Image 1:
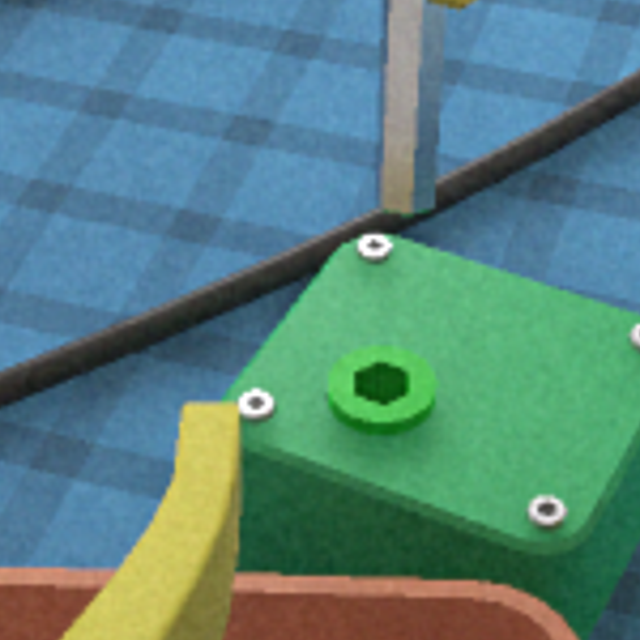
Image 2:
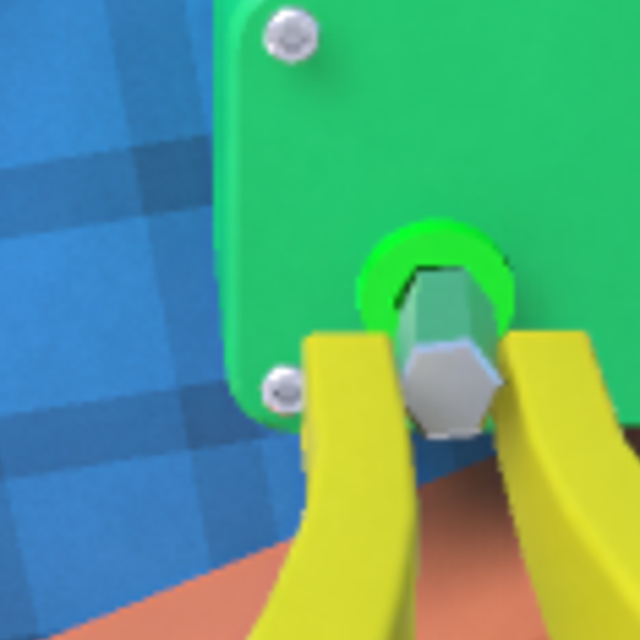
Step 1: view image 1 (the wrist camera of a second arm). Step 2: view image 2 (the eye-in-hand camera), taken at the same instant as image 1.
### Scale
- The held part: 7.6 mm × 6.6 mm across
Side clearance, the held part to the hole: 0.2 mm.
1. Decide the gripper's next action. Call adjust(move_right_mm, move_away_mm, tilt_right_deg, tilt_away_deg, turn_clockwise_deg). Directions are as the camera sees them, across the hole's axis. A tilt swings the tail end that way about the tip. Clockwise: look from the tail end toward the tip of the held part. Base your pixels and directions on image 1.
adjust(-2.1, -9.2, -1, -18, 8)
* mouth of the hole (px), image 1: (381, 383)
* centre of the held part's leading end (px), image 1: (404, 205)
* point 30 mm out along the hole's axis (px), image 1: (386, 193)
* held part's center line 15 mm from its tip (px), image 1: (410, 82)
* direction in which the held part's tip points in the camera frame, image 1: [-0.01, 0.86, 0.51]
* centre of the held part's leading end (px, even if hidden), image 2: (446, 309)
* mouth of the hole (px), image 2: (437, 301)
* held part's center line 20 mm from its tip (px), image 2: (447, 349)
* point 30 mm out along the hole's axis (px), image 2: (479, 464)
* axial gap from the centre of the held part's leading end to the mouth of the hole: 20.8 mm
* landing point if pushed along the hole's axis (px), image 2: (419, 205)
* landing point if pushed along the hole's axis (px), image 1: (400, 333)
